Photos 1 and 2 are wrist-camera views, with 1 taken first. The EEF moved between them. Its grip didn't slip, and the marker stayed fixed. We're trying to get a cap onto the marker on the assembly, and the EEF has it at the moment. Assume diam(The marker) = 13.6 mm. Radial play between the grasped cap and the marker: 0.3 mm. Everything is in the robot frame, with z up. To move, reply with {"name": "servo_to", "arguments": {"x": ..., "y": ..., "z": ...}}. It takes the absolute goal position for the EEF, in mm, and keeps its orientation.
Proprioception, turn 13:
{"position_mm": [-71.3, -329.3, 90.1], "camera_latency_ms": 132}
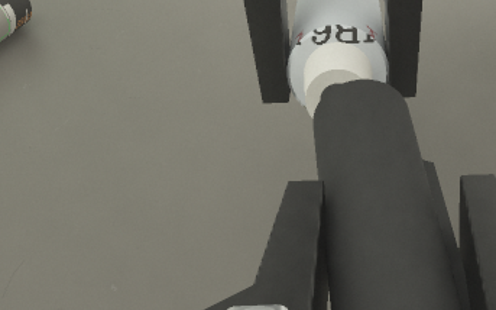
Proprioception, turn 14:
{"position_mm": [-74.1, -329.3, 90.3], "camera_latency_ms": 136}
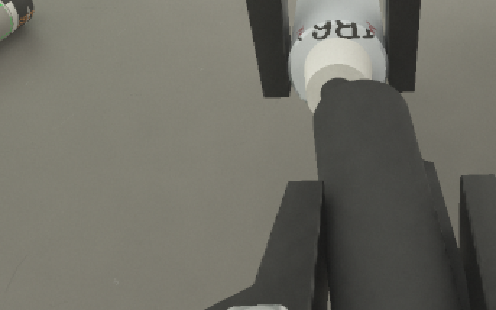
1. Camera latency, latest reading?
136 ms
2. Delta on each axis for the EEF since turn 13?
[-2.8, 0.0, 0.2]
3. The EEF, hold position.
{"name": "servo_to", "arguments": {"x": -74.1, "y": -329.3, "z": 90.3}}
